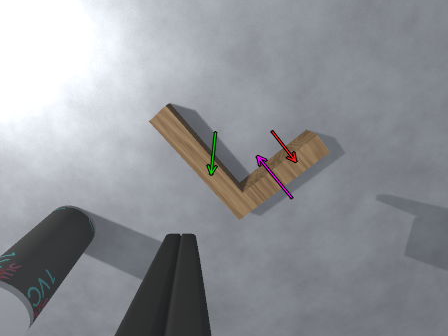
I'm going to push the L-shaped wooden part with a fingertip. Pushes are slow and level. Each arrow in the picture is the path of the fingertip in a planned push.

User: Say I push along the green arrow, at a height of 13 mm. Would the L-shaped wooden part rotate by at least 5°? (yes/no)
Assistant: yes

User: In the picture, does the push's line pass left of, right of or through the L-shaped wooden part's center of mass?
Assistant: Left of it

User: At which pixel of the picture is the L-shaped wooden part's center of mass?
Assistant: (235, 164)

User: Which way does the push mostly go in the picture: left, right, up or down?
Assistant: down

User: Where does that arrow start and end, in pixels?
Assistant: From (215, 132) to (211, 173)
